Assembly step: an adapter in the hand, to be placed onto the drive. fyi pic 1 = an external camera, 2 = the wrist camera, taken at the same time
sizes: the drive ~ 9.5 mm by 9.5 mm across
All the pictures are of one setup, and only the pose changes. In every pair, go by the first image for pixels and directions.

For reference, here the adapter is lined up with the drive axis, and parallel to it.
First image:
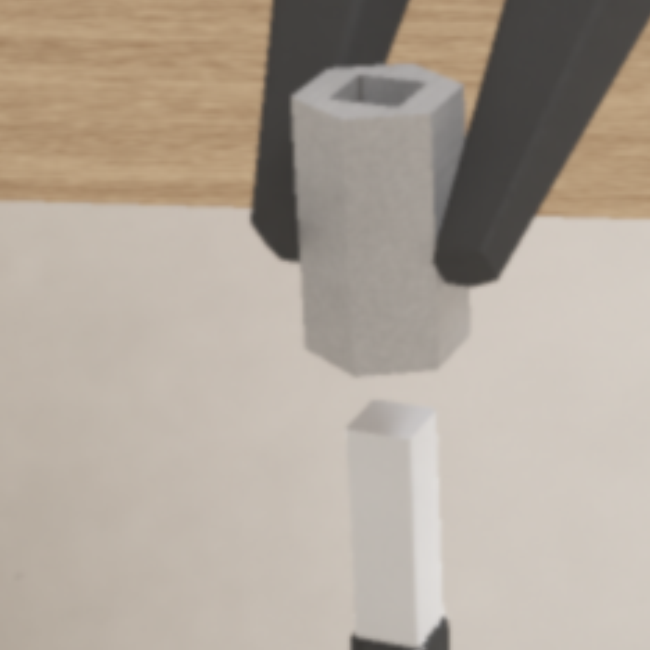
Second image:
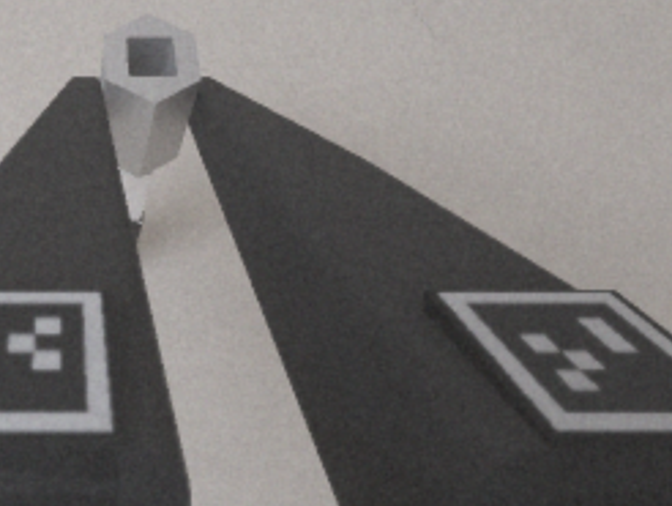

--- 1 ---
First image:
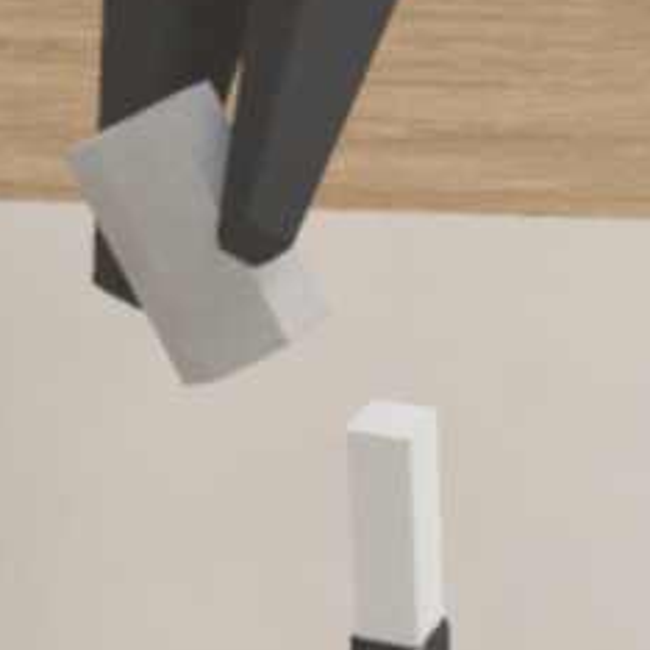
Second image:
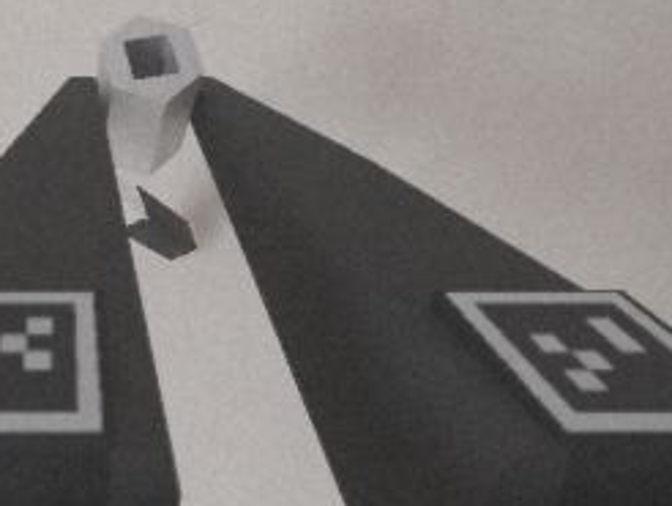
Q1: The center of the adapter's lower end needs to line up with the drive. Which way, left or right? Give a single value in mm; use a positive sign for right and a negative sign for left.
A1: +17.5
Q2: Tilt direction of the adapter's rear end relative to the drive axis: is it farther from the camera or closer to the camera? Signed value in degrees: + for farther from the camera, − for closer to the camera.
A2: +16
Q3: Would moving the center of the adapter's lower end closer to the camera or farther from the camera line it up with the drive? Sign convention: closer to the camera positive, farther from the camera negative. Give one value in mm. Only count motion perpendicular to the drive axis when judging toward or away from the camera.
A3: +9.7
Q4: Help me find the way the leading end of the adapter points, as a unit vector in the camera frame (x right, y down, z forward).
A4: [0.45, 0.89, 0.13]
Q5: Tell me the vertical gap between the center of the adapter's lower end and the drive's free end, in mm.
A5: 6.6 mm

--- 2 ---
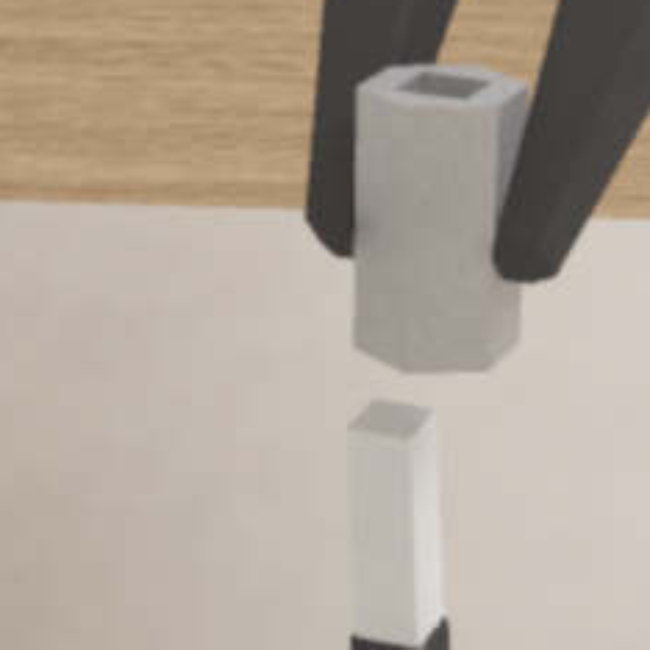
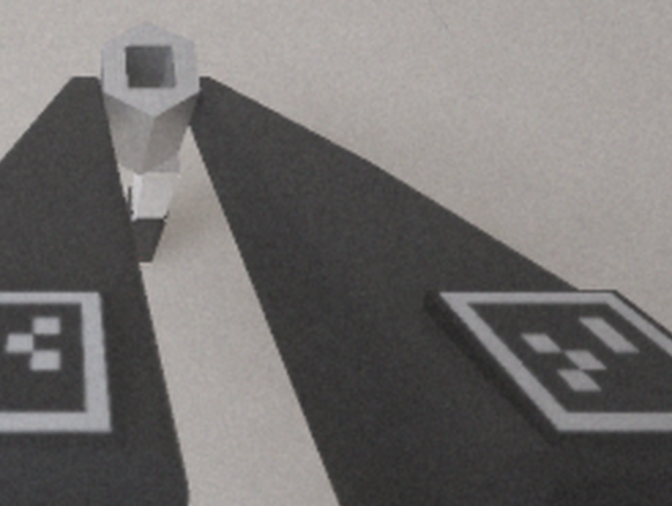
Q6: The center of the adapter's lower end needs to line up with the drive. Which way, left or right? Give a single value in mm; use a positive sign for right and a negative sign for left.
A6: -6.4
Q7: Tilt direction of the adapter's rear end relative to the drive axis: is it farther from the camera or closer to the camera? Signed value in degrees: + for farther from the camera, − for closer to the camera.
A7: +4
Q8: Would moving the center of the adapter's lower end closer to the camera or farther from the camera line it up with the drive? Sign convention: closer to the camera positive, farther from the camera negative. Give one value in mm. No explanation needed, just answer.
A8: -3.2
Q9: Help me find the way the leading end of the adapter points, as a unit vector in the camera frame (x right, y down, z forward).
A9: [-0.04, 0.95, 0.30]
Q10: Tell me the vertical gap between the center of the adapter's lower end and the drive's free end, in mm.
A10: 12.0 mm

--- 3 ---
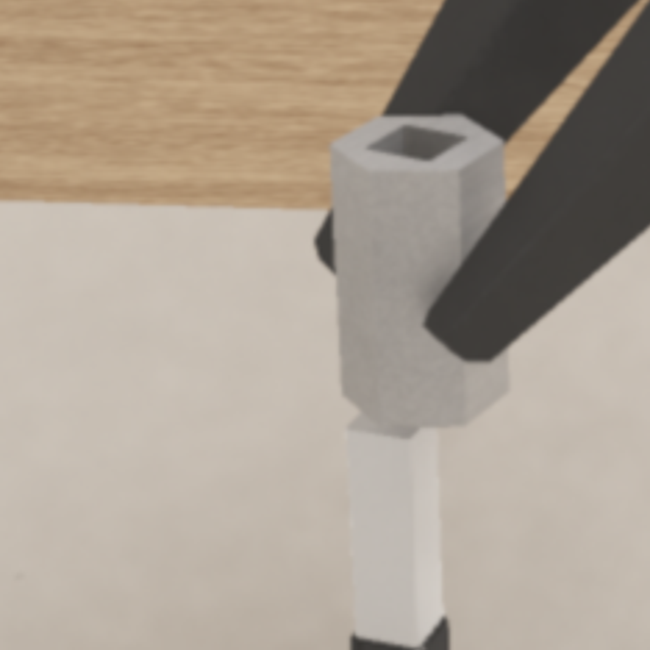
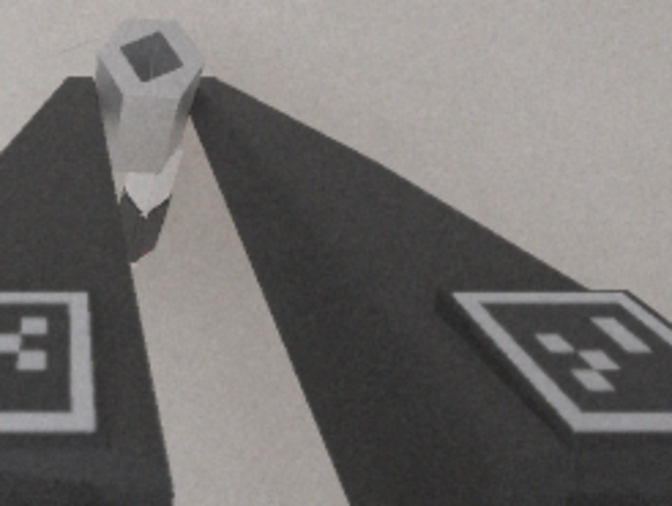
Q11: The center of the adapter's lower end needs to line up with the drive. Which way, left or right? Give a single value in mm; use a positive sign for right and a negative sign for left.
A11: -4.7
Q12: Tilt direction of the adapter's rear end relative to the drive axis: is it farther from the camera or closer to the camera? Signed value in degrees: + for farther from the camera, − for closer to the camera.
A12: 0
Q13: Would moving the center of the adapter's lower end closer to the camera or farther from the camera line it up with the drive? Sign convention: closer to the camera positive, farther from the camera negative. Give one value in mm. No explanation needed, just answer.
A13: -4.7
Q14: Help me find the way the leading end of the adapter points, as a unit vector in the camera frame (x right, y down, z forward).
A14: [0.01, 0.93, 0.37]
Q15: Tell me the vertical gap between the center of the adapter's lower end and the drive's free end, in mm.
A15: 5.7 mm

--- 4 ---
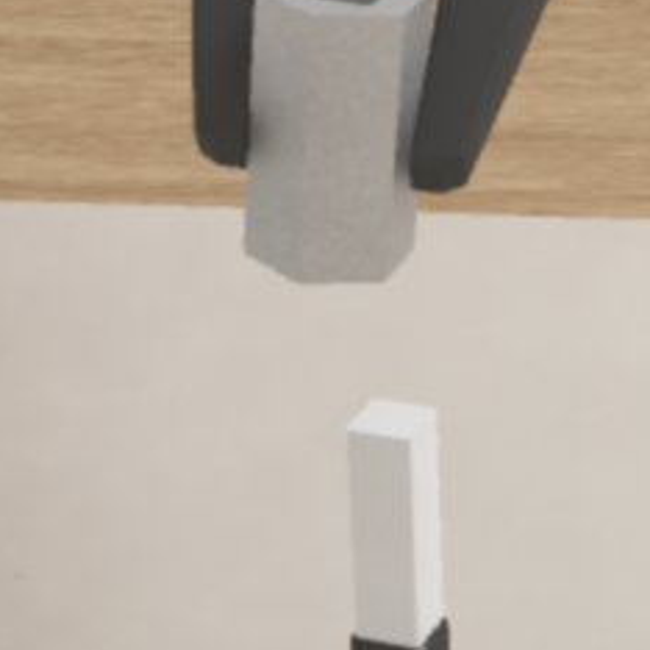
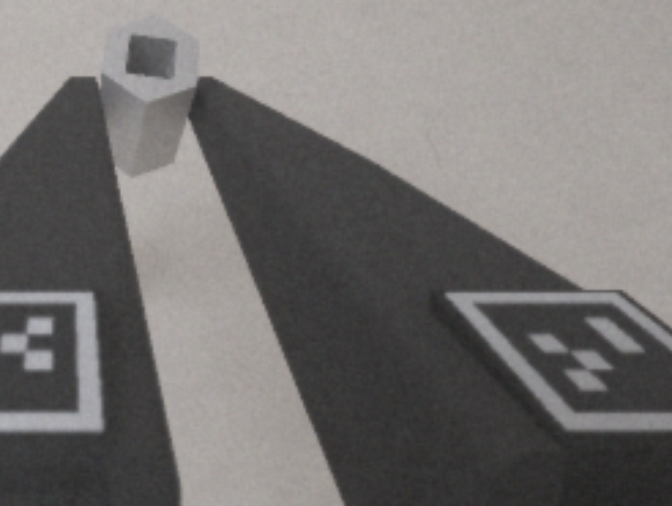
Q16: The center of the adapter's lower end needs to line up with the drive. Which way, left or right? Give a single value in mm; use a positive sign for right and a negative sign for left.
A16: +7.2
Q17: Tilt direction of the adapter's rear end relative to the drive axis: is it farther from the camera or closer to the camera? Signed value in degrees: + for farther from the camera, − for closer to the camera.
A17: -1
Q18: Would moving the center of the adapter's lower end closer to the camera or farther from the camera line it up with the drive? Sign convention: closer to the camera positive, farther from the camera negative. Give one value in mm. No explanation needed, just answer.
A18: -6.3
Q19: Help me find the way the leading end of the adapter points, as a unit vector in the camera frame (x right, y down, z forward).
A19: [-0.09, 0.92, 0.38]
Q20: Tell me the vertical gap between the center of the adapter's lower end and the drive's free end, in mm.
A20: 27.4 mm

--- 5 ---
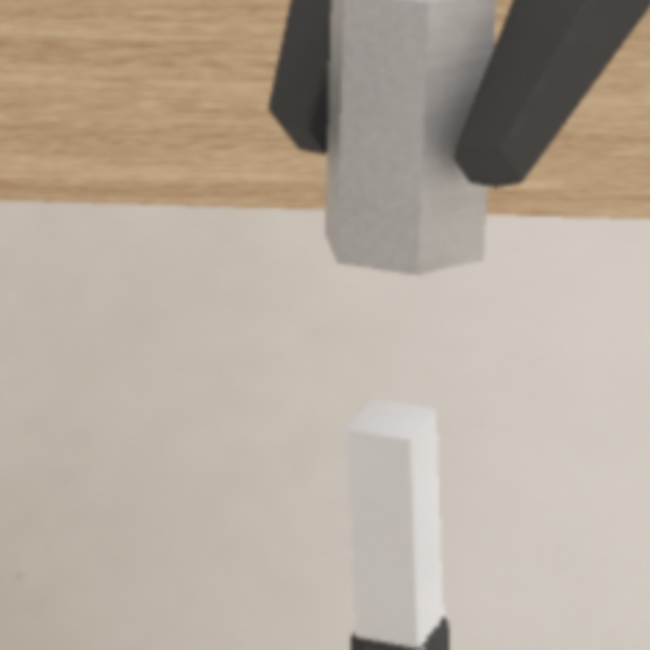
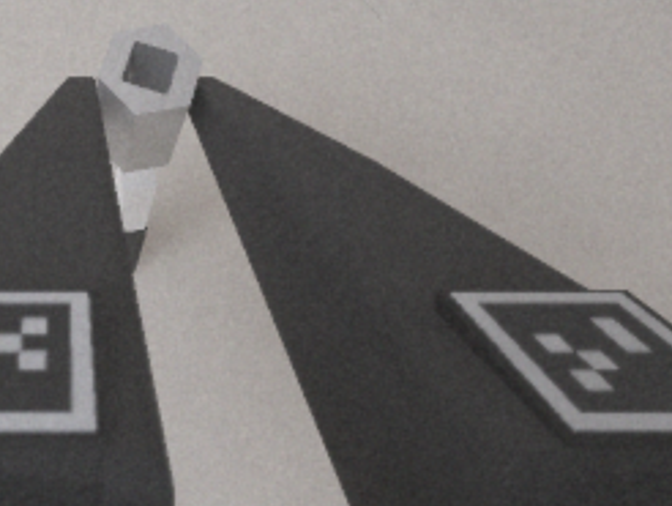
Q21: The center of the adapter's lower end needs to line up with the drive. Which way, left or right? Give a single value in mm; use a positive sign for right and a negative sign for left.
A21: -2.5
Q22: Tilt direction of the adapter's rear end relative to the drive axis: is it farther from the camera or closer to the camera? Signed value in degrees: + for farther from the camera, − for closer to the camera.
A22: +5
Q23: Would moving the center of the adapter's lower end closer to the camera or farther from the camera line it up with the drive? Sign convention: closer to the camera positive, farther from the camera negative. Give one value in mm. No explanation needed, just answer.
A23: -0.8
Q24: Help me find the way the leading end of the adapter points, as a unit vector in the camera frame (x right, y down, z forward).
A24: [-0.06, 0.96, 0.29]
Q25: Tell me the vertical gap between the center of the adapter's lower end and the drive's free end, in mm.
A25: 25.1 mm
